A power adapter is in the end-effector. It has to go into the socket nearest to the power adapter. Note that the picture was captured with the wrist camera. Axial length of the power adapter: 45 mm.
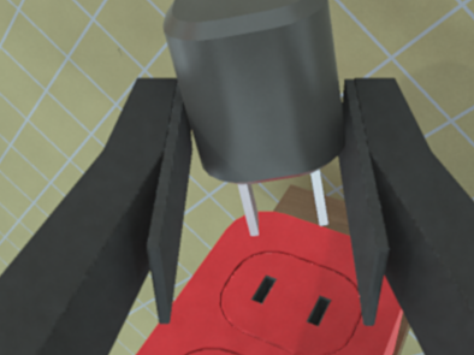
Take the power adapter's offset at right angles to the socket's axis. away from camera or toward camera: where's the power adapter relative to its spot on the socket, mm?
toward camera, 1.4 mm
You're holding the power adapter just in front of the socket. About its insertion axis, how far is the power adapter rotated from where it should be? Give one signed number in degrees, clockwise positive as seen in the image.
-27.6°
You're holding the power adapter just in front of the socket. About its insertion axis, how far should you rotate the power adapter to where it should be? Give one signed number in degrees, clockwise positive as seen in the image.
+27.6°
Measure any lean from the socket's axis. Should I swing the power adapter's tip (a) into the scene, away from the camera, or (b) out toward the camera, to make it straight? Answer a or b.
a
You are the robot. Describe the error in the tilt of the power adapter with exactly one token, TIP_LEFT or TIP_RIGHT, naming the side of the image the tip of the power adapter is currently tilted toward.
TIP_RIGHT
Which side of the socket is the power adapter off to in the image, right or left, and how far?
Left, 1.3 mm
